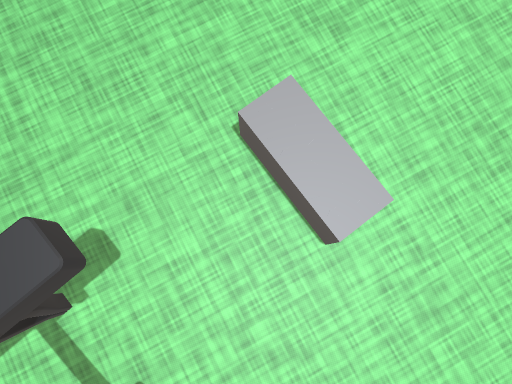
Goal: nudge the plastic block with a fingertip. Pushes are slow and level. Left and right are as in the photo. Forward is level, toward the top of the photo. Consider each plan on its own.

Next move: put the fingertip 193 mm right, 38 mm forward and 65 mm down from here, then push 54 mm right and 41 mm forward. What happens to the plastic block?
It slides, and turns counterclockwise by about 35° (seen from above).

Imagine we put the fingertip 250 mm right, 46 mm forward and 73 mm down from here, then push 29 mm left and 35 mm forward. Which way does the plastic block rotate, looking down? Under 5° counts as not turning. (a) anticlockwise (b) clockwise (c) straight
c

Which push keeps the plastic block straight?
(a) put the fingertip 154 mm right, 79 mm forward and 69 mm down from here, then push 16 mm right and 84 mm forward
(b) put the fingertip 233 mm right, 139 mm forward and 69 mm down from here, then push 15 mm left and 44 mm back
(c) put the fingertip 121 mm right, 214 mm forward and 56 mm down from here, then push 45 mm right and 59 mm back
(c)

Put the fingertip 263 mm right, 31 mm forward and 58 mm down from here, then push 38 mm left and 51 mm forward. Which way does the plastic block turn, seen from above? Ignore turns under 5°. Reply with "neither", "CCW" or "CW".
neither

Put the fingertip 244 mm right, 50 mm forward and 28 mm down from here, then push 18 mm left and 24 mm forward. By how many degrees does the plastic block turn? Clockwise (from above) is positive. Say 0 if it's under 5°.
0

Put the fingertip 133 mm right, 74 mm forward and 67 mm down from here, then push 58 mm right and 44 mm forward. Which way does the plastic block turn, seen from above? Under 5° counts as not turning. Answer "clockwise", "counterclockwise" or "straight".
straight

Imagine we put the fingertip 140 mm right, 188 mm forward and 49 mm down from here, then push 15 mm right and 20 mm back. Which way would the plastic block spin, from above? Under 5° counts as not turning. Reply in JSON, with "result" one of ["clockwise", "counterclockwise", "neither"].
{"result": "neither"}

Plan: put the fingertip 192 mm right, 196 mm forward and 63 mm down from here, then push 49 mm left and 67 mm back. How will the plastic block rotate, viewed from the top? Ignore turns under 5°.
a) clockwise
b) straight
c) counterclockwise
c

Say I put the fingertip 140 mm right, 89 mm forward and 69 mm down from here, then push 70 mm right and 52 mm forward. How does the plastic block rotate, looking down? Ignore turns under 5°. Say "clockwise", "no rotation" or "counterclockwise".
clockwise

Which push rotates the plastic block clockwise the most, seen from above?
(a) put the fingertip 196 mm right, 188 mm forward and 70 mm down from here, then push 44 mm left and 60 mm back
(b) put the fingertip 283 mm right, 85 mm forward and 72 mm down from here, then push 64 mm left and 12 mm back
(b)

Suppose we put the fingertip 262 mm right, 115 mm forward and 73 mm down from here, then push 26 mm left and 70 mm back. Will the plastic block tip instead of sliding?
No
